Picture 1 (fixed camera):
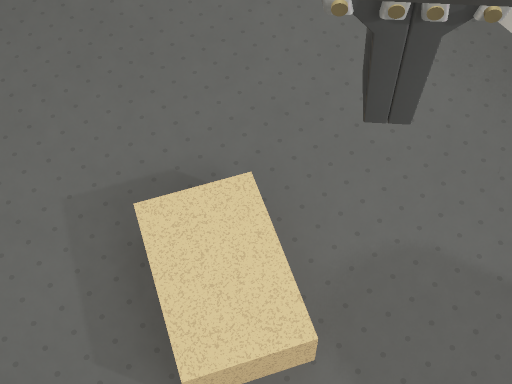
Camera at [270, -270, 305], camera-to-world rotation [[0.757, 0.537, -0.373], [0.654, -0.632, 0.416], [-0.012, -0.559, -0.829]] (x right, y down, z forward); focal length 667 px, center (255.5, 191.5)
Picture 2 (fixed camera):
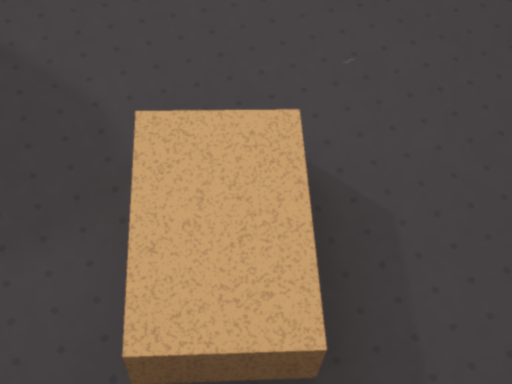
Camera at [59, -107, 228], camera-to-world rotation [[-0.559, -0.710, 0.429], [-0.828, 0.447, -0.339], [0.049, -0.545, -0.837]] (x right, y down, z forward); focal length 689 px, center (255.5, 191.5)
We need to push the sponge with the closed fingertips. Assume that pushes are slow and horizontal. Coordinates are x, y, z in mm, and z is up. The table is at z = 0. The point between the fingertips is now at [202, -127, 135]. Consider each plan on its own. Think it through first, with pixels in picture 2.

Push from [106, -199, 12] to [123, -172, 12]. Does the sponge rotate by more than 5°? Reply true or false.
Center of mass: [221, 237]
Path: [372, 321] to [276, 321]
Looking along the push, its line passes 31 mm left of the center of mass.
Pushing on the left turns it clockwise.
Answer: true

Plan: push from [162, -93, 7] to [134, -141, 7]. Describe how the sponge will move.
Center of mass: [221, 237]
Path: [9, 358] to [180, 351]
Looking along the push, its line passes 39 mm right of the center of mass.
Pushing on the right turns it counterclockwise.
Answer: It slides, and turns counterclockwise by about 20° (seen from above).

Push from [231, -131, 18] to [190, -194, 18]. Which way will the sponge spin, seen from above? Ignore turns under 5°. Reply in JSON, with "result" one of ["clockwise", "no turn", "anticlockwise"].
Center of mass: [221, 237]
Path: [23, 144] to [226, 147]
Looking along the push, its line passes 37 mm left of the center of mass.
Pushing on the left turns it clockwise.
Answer: {"result": "clockwise"}

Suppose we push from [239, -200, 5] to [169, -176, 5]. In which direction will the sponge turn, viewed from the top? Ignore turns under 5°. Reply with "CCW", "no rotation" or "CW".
Center of mass: [221, 237]
Path: [174, 80] to [214, 225]
The line of the push goes through the center of mass.
That leaves almost no lever to turn it.
Answer: no rotation
